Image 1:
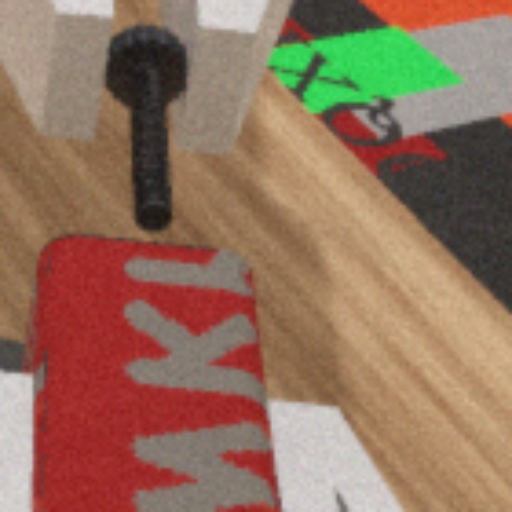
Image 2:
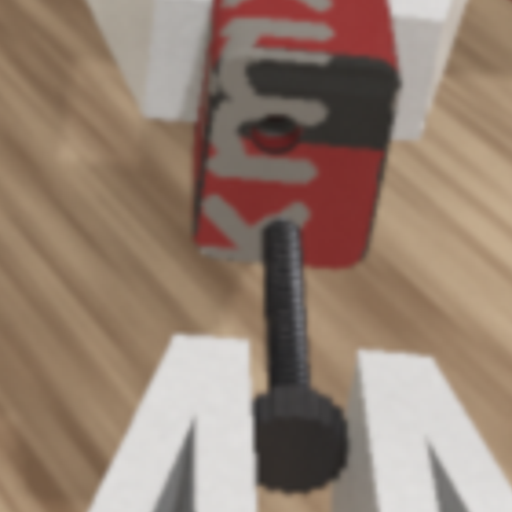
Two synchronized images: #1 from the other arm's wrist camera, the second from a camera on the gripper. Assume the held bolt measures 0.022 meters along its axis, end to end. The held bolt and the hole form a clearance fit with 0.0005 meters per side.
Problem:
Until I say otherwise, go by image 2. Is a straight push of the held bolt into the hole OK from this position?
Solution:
Yes. It's lined up and straight, so guide it straight in.
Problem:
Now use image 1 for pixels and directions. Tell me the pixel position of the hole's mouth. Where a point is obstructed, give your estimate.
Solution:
(159, 324)
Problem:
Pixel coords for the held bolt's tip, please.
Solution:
(153, 218)
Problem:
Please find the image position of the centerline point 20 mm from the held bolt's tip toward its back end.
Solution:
(145, 69)
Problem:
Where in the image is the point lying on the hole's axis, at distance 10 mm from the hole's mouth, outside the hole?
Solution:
(154, 233)
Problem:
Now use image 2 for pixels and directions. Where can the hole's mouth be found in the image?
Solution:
(276, 134)
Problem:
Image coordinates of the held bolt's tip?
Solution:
(281, 232)
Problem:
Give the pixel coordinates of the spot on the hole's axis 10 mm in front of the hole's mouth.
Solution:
(280, 216)
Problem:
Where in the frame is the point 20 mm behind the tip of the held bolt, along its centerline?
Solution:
(291, 436)
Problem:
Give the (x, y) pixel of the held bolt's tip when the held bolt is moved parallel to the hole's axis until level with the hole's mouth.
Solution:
(276, 134)
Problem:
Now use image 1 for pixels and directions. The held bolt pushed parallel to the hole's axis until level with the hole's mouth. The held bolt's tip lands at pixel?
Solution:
(159, 324)
